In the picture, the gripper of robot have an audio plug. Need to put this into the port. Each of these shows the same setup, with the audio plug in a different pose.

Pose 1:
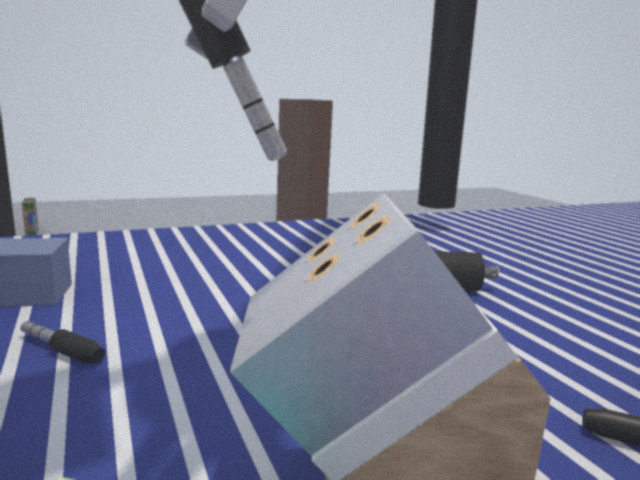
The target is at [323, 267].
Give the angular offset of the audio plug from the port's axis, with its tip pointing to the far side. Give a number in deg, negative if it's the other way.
4
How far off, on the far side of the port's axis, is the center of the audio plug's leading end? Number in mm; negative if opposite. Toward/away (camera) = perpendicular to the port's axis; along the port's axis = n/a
5.7
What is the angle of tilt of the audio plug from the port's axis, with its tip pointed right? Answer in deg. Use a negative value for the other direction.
-14
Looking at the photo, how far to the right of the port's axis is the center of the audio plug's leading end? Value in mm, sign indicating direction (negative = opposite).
10.7

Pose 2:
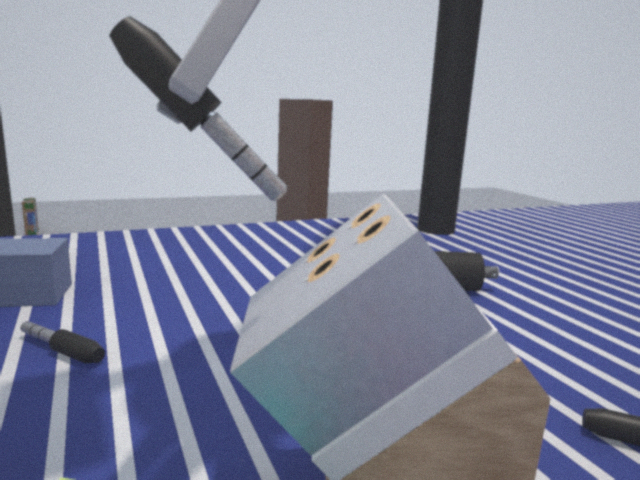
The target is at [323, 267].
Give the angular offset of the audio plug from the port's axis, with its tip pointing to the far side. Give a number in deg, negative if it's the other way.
3
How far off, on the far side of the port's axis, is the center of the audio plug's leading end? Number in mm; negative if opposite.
1.9
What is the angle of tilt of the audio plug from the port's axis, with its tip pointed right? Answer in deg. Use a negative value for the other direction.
4
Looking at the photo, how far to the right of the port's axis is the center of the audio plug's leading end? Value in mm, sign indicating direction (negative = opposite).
4.1

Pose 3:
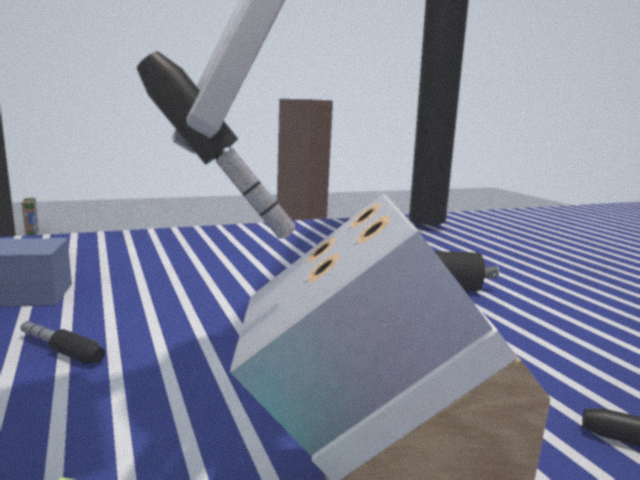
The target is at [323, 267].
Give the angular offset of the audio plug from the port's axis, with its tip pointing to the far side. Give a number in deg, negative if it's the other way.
-3
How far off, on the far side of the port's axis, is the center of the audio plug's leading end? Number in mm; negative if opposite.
-0.5
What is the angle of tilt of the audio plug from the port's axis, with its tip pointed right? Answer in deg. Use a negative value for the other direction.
-1
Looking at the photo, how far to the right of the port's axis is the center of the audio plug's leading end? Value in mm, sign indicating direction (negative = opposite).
-1.4

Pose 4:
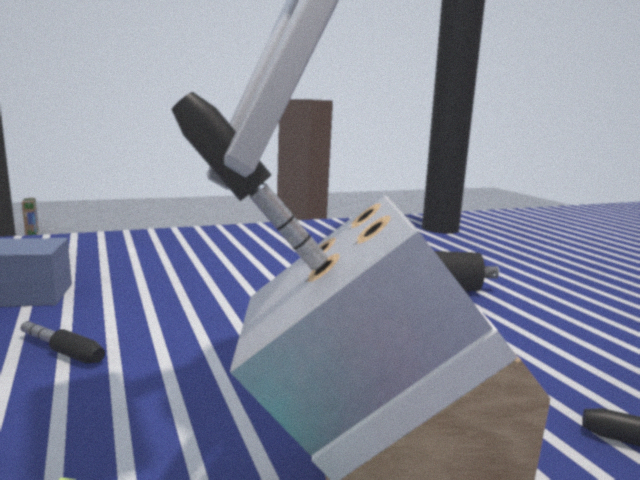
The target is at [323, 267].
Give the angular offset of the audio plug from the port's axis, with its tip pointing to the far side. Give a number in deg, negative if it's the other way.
0
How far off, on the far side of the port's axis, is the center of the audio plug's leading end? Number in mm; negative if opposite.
0.0
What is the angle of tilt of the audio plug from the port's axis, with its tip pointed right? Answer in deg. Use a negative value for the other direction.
0
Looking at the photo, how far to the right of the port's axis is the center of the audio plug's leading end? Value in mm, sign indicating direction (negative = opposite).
0.0

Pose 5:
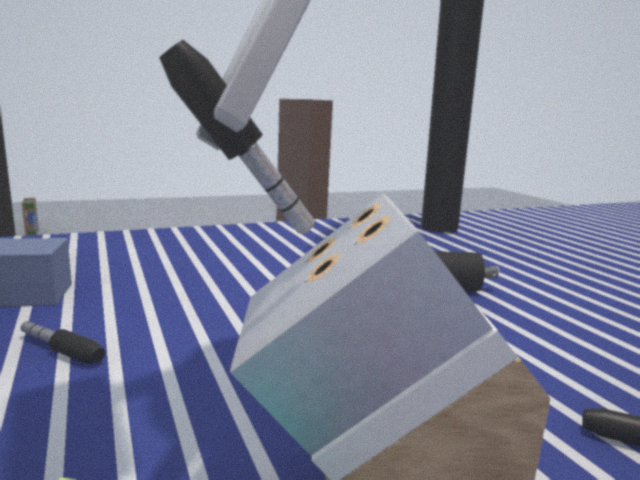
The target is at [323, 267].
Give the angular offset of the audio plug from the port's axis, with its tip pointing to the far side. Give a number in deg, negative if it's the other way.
9
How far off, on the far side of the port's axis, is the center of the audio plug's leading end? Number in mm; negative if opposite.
2.0
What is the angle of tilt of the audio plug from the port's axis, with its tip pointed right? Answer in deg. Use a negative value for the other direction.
-2
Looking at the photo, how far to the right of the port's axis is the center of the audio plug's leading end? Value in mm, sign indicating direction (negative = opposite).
3.9

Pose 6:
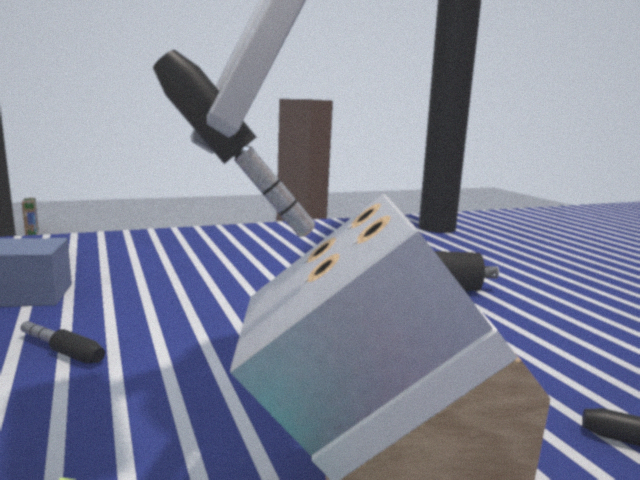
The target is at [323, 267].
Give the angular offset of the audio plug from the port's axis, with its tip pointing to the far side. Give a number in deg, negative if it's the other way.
0
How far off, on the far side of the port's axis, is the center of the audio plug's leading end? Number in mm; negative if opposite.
-1.4
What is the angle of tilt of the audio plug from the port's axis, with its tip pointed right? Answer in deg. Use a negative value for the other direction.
0
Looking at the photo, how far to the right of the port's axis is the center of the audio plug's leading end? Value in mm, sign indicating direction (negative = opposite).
3.4
